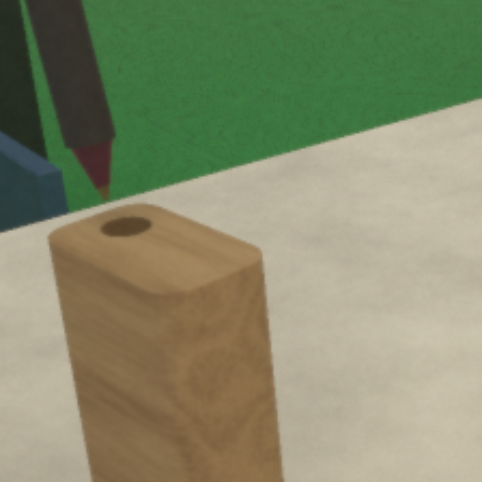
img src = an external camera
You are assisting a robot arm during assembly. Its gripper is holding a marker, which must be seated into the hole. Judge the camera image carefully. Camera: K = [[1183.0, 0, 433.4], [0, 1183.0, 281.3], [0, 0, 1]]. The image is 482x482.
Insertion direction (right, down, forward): [0.02, 0.90, 0.44]
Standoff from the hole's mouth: 10.3 mm
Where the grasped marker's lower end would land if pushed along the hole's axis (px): (112, 243)
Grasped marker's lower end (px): (106, 200)
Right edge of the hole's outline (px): (152, 223)
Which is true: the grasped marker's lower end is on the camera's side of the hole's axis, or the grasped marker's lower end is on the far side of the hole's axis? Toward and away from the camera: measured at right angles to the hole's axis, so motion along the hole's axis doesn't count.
Camera's side
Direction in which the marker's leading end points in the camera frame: [0.16, 0.93, 0.35]
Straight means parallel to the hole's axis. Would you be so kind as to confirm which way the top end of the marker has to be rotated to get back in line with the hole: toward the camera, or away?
Toward
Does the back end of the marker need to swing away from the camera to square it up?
No
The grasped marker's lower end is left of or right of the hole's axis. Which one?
Left
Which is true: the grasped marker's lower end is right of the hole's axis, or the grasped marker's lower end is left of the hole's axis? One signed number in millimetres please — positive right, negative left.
-3.4
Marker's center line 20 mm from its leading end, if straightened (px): (92, 112)
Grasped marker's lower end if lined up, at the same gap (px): (120, 184)
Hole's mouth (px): (126, 226)
